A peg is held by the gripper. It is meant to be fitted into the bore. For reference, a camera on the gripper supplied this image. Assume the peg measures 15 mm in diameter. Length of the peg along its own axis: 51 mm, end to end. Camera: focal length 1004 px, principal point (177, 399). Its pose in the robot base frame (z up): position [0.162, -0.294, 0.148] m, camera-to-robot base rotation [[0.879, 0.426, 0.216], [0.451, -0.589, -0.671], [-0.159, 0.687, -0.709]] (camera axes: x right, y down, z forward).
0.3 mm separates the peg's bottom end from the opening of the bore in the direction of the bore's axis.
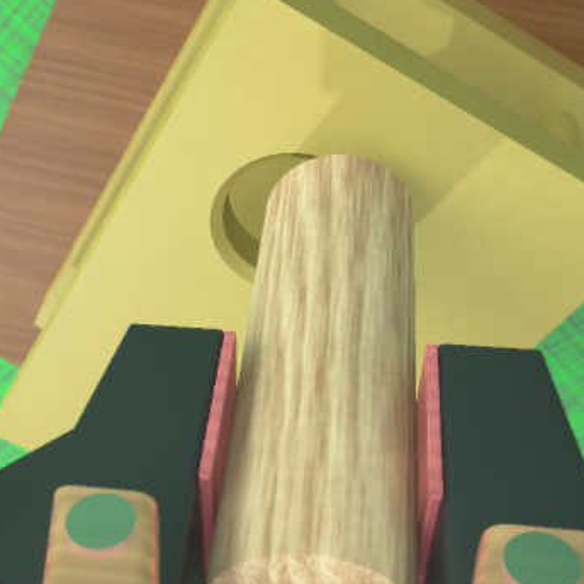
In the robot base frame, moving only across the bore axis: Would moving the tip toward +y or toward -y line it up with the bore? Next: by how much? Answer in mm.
4.7 mm -y
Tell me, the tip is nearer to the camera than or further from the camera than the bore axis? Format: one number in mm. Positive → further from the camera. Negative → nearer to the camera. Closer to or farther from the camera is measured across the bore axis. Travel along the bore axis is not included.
-2.9
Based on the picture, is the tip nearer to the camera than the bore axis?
yes
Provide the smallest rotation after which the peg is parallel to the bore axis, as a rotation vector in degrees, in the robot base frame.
[-1, -1, 0]
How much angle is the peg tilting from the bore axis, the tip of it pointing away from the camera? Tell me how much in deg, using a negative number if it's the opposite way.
-1
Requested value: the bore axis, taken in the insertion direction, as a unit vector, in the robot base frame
[0.00, 0.00, -1.00]
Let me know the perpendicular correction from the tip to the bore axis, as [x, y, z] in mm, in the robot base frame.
[-2.8, -4.7, 0.0]
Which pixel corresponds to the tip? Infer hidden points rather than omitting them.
(339, 209)
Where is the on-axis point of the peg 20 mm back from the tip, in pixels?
(329, 337)
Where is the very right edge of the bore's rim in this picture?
(365, 233)
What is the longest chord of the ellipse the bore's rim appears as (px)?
145
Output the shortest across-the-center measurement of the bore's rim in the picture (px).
121
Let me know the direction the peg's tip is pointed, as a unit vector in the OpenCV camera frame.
[0.15, -0.70, 0.69]
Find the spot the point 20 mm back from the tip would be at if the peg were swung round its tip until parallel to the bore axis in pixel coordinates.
(329, 333)
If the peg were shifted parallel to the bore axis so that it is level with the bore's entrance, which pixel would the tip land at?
(339, 207)
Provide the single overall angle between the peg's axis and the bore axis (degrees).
1
